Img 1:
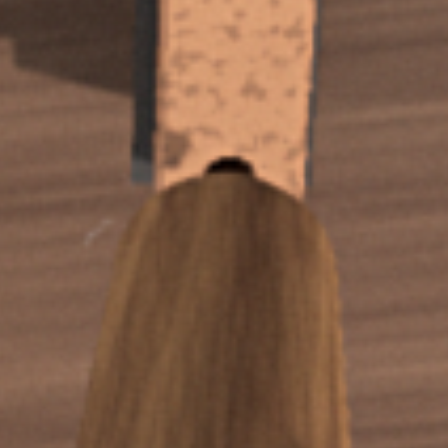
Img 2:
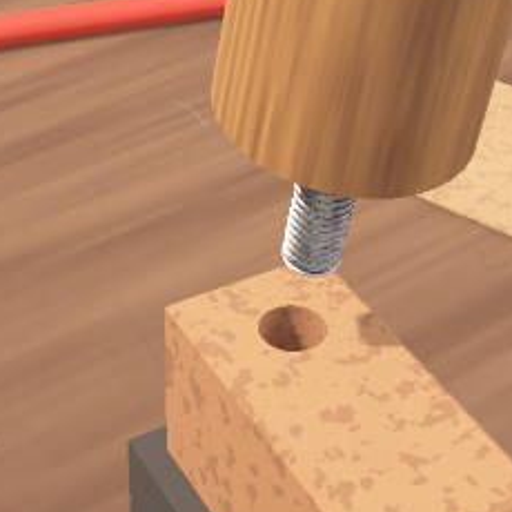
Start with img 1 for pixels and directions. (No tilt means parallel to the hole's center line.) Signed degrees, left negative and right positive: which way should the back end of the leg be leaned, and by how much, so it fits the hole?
+3.5°
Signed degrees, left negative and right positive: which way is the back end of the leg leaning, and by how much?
-3.5°
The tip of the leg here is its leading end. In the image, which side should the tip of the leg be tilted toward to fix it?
Left
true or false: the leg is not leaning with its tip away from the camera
false
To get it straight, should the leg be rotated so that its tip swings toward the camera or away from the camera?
Toward the camera
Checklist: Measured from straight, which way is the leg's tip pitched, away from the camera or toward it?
The tip is pitched 8.5° away from the camera.
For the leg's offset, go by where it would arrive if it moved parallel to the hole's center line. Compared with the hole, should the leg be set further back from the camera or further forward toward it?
Further back
